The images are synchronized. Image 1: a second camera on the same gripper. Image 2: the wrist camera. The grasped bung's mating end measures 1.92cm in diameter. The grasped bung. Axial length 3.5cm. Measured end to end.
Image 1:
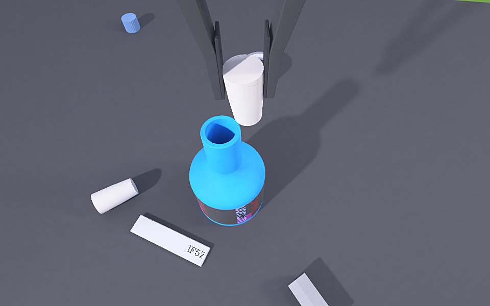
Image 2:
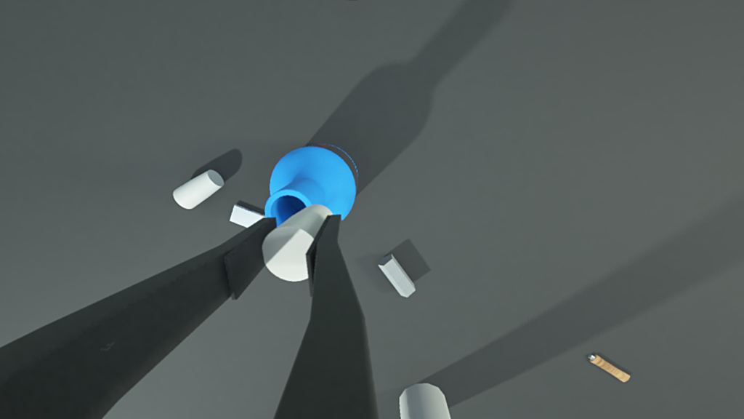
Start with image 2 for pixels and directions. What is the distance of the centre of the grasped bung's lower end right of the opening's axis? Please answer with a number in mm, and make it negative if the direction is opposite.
17.8
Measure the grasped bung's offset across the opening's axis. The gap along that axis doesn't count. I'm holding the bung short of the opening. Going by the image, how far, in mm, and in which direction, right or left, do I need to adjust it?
17.8 mm, left
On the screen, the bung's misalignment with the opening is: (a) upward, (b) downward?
(a) upward
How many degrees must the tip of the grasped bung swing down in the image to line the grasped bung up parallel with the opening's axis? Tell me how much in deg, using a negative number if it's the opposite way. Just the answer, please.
0
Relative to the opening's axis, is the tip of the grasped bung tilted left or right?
right
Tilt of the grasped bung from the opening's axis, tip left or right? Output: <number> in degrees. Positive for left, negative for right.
-3
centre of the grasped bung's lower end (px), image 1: (247, 114)
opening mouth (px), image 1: (220, 131)
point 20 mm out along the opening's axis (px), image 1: (217, 111)
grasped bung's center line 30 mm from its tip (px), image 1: (243, 77)
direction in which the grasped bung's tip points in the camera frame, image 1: [0.08, 0.51, 0.86]
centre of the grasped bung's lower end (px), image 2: (317, 221)
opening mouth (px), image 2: (289, 213)
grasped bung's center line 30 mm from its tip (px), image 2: (296, 247)
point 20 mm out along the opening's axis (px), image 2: (276, 226)
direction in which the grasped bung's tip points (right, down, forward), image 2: [0.06, -0.26, 0.96]
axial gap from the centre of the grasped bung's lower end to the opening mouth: 15.7 mm
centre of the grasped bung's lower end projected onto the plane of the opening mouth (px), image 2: (323, 211)
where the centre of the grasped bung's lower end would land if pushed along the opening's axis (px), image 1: (248, 130)
